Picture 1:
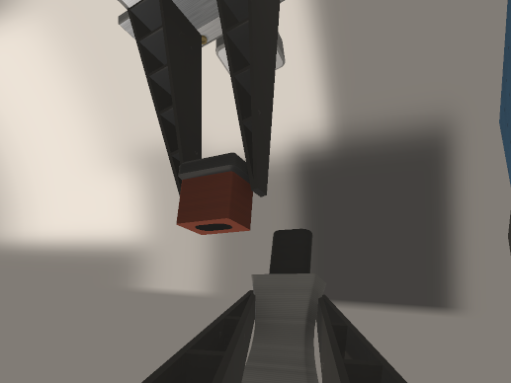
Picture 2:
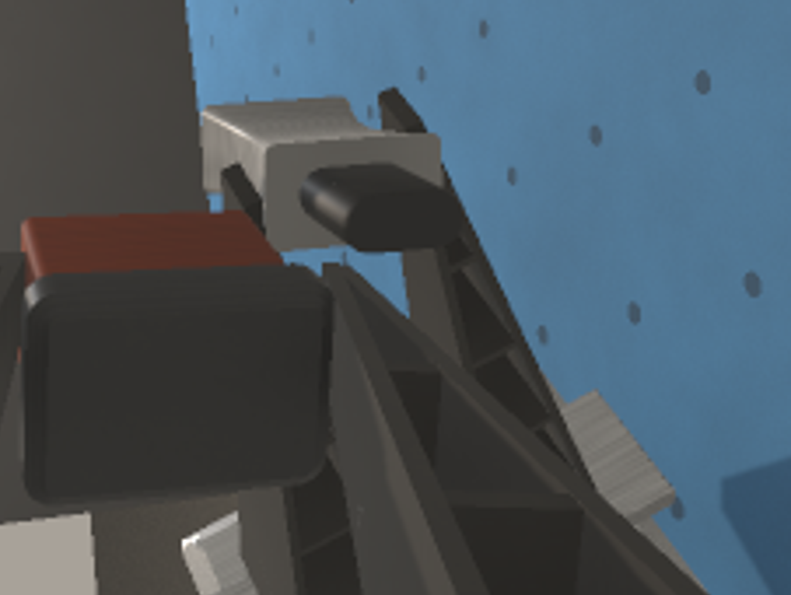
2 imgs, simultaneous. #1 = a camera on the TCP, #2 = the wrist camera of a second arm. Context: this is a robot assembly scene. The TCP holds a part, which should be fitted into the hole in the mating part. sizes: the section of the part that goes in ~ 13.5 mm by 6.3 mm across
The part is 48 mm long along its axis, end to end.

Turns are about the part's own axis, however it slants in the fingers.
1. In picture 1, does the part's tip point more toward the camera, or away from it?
away
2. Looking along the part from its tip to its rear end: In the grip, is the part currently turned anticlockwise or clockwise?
clockwise
